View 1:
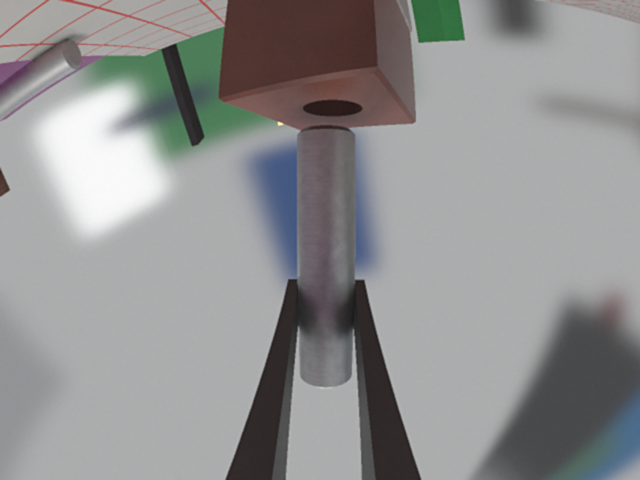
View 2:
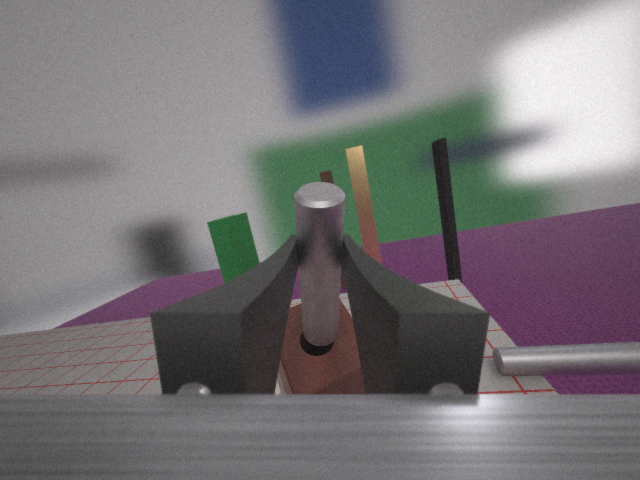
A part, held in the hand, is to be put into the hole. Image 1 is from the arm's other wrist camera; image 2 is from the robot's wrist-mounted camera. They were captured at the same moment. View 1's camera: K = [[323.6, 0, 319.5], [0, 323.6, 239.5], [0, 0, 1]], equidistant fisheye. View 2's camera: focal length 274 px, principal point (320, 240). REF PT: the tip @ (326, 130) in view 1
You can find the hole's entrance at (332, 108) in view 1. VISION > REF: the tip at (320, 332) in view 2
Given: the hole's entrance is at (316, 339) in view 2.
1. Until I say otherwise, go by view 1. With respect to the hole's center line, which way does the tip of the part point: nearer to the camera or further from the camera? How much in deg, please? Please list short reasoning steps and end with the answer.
If it were straight, the part would be seen about 77° from end-on
It's seen about 78° from end-on
Its tail end leans 78 - 77 = 1° further from the camera, so its tip points nearer to the camera
So: nearer, 1°
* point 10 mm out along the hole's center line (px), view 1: (332, 132)
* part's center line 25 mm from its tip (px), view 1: (326, 192)
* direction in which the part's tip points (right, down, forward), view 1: [0.00, -0.99, -0.12]
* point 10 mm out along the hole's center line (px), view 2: (316, 331)
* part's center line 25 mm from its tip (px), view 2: (320, 308)
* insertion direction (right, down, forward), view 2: [0.00, 0.80, 0.61]
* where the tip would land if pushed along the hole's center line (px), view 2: (320, 340)
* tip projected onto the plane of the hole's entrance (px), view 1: (326, 108)
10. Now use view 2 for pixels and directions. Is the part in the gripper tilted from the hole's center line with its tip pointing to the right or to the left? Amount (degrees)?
0°
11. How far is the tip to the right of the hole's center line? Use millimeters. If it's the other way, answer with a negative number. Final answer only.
+2.6
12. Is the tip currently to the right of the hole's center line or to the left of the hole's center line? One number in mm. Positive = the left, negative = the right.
-2.6
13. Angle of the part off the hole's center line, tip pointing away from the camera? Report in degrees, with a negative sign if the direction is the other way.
-1
